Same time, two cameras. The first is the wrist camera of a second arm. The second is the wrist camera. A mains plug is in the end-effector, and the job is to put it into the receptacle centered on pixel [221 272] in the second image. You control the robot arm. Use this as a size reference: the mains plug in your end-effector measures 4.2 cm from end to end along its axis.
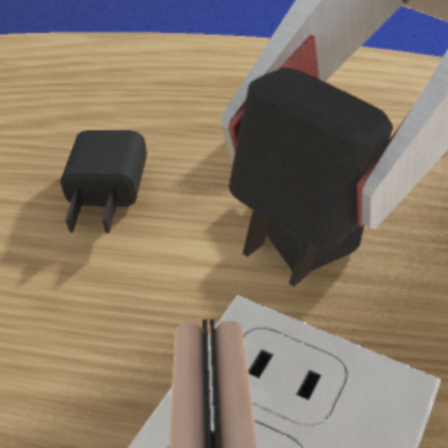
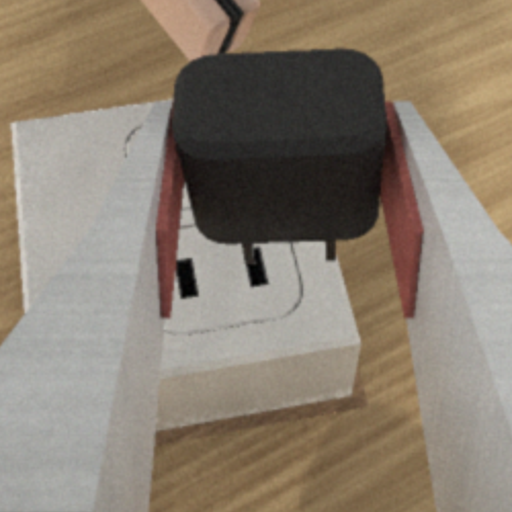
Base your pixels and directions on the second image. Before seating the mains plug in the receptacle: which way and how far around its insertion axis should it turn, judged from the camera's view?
counterclockwise 10.8°
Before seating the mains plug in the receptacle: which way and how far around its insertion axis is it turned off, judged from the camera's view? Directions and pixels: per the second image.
clockwise 10.8°
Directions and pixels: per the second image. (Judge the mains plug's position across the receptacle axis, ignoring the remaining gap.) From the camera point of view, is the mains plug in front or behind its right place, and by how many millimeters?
In front, 8.2 mm
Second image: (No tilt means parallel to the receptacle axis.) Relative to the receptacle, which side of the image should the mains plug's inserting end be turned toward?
Left
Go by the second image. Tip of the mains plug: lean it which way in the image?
Left
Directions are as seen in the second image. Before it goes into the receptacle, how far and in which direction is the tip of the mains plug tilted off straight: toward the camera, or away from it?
5.3° away from the camera
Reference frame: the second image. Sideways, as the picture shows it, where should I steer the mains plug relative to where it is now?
Further left
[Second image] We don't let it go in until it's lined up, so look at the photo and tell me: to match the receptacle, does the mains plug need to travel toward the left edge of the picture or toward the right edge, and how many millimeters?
Toward the left edge, 11.6 mm
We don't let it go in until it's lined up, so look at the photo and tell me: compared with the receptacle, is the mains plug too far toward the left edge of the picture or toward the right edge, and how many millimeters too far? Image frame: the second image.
Toward the right edge, 11.6 mm
